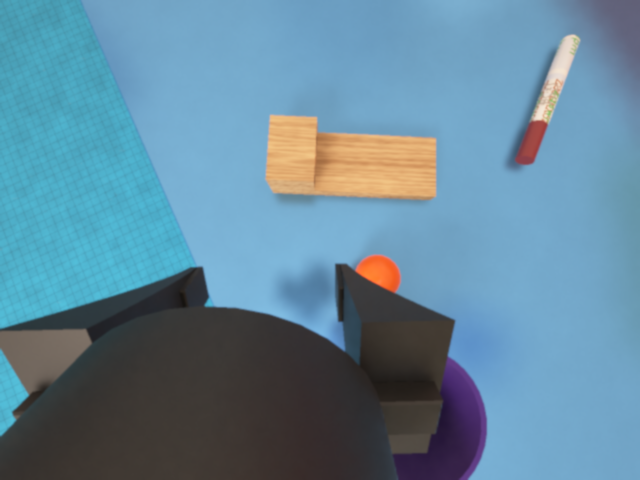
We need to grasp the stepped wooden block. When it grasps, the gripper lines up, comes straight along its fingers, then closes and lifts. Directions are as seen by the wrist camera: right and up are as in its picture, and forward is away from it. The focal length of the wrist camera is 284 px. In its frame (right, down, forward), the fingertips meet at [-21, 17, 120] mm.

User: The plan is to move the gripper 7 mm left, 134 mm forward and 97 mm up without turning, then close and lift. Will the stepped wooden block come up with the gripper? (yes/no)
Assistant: yes

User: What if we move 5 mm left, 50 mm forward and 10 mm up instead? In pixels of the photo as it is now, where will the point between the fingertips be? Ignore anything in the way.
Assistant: [277, 251]

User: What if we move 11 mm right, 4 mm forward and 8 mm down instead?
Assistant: [298, 297]

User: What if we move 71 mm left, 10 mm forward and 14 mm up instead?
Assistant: [119, 246]

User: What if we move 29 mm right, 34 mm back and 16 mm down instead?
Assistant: [348, 350]

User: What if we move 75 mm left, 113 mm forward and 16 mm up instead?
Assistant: [203, 240]

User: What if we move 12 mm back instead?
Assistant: [265, 285]

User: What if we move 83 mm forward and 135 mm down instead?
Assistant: [290, 452]

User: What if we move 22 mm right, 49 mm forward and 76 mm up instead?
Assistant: [321, 140]
